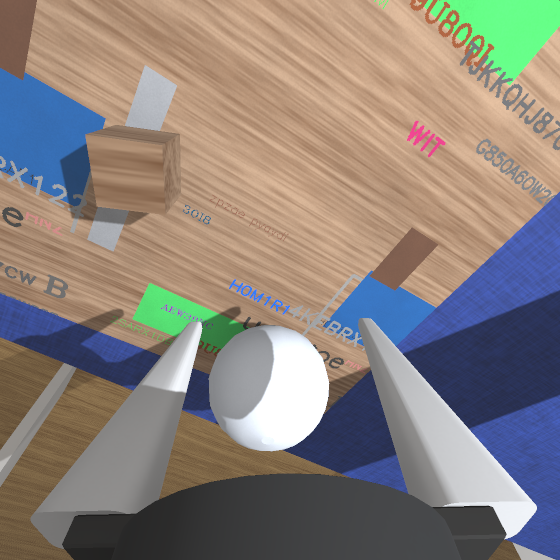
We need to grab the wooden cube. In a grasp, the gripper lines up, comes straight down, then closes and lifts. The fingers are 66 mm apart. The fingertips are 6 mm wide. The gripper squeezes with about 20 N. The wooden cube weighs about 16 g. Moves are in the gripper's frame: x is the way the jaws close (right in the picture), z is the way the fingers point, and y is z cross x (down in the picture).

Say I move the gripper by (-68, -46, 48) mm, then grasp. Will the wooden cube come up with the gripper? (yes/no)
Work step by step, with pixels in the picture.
Open fingertips: (61, 188) and (202, 185)
Their height above the table: 16 mm
Way in: clear.
The fingers overlap it by 14 mm from their tips.
Width at the pads: 30 mm
Once gripped, the pads press on it about 10° from head-on.
Weight: about 16 g
Center of mass: (140, 168), 8 mm horizontally from the middle of where it's gripped
The pads can hold that.
Answer: yes
